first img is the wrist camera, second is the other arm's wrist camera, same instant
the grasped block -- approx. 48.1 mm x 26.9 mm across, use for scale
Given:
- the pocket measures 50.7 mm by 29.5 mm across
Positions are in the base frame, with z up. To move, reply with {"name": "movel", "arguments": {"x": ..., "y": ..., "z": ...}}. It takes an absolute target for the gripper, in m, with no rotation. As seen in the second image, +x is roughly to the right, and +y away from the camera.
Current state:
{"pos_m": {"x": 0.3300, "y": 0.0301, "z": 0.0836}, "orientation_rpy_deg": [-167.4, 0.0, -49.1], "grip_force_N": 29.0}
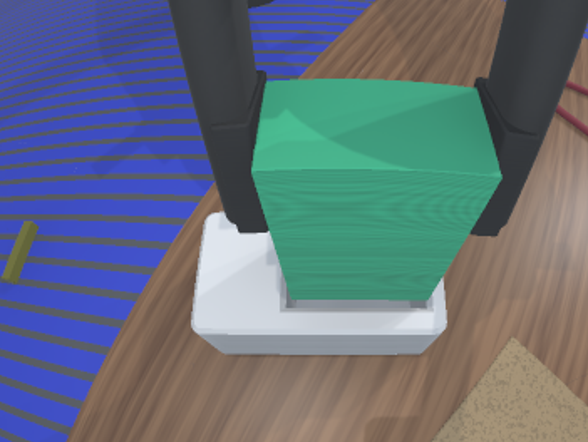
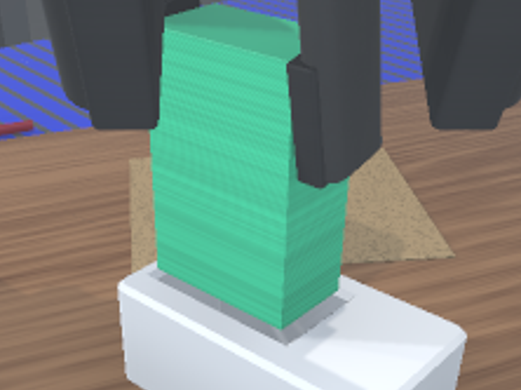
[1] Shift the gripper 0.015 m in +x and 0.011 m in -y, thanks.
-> {"name": "movel", "arguments": {"x": 0.3450, "y": 0.0191, "z": 0.0836}}

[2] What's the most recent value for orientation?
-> [-167.4, 0.0, -49.1]
